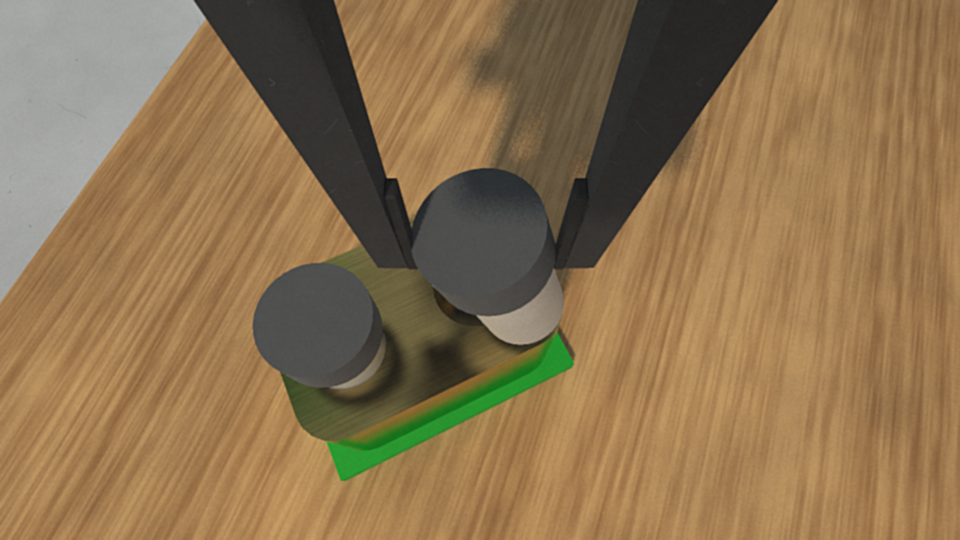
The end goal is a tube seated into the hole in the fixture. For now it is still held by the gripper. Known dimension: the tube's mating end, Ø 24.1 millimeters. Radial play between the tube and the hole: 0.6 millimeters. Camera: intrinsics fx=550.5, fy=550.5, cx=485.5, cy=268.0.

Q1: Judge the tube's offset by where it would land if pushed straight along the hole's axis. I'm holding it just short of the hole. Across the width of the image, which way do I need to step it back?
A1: To the left.
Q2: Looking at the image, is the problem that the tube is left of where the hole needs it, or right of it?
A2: It's right of it.
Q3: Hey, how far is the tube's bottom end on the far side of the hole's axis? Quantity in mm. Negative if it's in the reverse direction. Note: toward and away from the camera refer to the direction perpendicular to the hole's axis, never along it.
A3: -6
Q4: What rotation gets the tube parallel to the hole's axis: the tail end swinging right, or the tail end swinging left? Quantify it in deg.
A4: 14° right
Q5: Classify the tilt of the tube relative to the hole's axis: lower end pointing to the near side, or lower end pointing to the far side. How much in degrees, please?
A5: 1° to the far side
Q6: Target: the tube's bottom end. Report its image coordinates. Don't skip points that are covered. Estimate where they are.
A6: (522,304)
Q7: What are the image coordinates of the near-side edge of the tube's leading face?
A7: (521,341)
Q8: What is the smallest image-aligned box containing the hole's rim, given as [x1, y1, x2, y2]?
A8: [433, 248, 515, 326]
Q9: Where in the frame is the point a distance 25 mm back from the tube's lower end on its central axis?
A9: (504,275)
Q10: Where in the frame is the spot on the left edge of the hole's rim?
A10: (433,283)
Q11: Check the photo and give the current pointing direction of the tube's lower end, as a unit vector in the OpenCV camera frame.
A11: [0.24, 0.35, 0.91]
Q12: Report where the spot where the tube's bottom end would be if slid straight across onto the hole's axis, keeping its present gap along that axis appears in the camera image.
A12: (474,280)
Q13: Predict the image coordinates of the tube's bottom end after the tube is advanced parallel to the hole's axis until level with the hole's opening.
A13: (521,309)
